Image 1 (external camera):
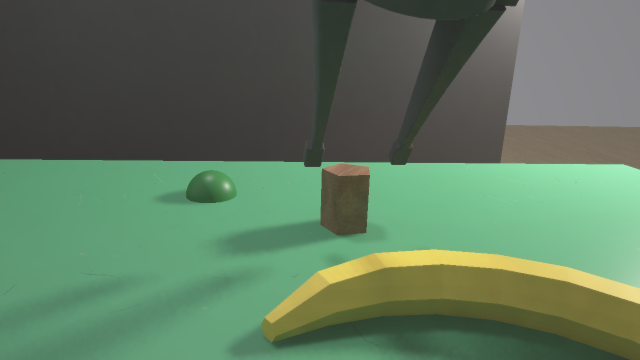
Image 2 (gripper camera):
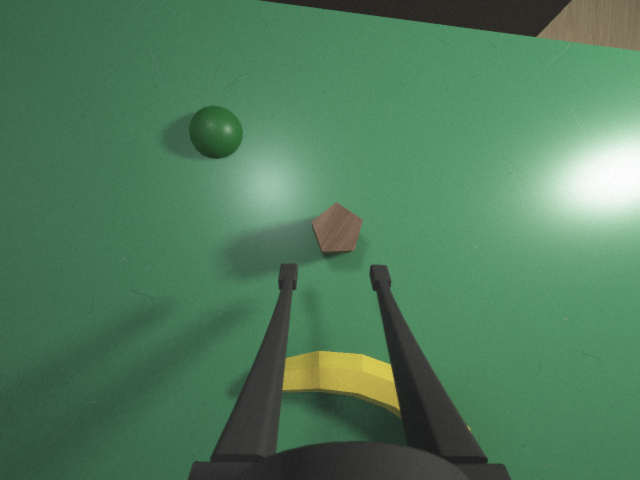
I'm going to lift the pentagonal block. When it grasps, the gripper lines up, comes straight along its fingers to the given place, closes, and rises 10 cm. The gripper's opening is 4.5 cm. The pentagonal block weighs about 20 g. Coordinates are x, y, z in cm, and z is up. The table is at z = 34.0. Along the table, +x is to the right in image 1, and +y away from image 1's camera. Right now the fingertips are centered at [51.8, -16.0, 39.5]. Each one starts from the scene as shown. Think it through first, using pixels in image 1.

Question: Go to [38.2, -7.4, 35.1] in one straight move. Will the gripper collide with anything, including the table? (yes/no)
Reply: Path of the gripper's tip: [355, 161] to [184, 183]
Height above the table: 5.5 cm to 1.1 cm
After 4.0 cm, a finger hits the pentagonal block at [339, 171].
Answer: yes

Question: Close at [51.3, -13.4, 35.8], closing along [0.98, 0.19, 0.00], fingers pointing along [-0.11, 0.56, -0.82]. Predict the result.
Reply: Open fingertips: [311, 204] and [372, 202]
Their height above the table: 1.8 cm
Way in: clear.
The fingers overlap it by 2.9 cm from their tips.
Width at the pads: 3.1 cm
Once gripped, the pads press on it about 20° from head-on.
Weight: about 20 g
Center of mass: [346, 198]
The pads can hold that.
Answer: It's held firmly, and lifts cleanly.
